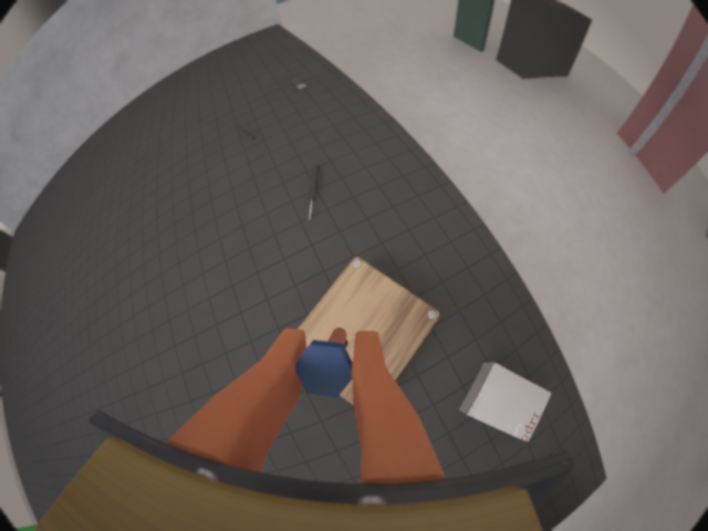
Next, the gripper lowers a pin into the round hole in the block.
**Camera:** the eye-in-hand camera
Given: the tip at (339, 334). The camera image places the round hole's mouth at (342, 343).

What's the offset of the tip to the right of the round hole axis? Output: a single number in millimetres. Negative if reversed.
4.1
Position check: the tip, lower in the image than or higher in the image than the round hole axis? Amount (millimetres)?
higher, 2.0 mm
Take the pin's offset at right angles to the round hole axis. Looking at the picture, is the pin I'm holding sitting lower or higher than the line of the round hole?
higher
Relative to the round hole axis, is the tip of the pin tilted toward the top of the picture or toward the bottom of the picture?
up
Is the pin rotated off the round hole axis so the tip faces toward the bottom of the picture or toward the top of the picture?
up
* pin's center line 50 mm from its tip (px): (324, 369)
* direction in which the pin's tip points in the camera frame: [0.06, -0.01, 1.00]
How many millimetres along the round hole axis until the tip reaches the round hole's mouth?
Hard to tell from nearly end-on: probably 28 to 48 mm. A side view would help.
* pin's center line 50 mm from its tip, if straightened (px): (321, 319)
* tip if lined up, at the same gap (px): (332, 337)
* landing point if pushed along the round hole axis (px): (347, 340)
